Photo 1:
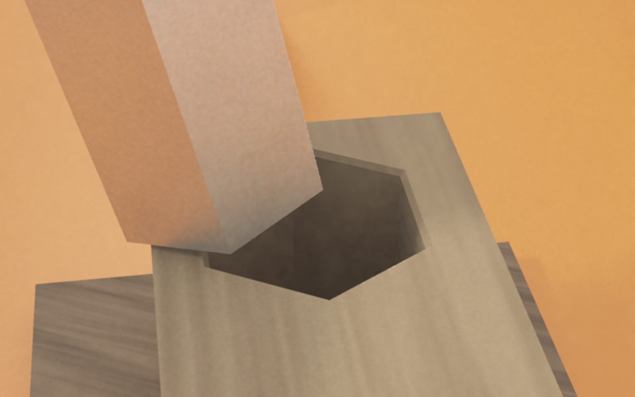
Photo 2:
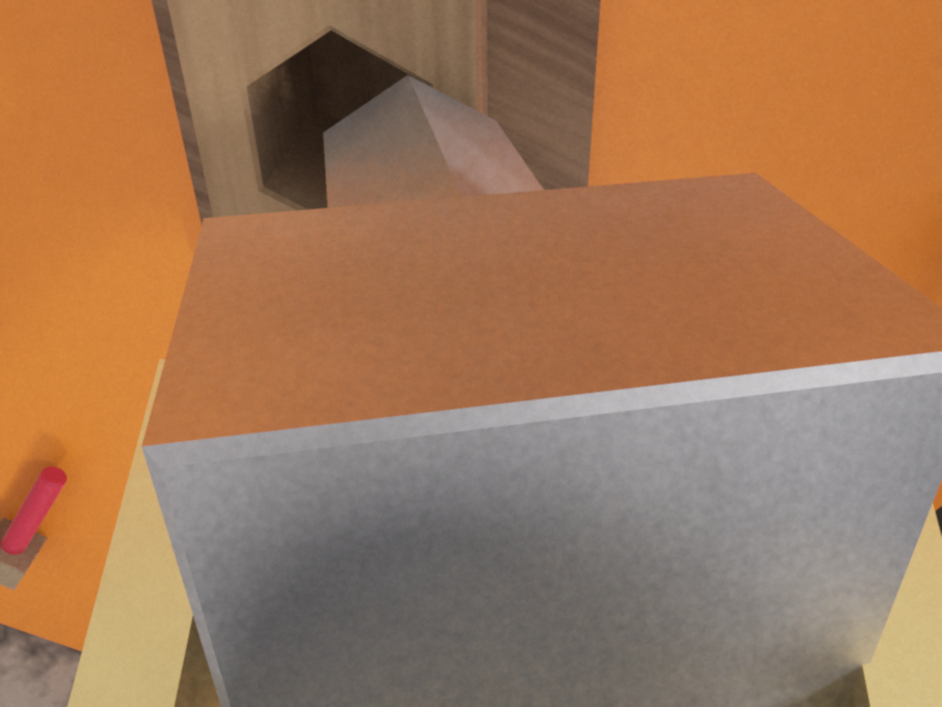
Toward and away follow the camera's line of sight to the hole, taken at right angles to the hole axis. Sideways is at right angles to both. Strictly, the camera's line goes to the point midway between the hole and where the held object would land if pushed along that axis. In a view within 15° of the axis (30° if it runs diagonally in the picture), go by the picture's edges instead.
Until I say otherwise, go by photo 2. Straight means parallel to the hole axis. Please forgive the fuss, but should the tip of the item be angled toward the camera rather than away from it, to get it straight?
Yes

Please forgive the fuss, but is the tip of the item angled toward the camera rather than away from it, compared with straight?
No

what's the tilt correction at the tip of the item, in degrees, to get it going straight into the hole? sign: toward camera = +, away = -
+7°

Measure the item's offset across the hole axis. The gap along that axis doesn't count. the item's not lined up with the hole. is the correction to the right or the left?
to the left

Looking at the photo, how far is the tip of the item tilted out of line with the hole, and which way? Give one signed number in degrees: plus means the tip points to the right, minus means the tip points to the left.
-11°
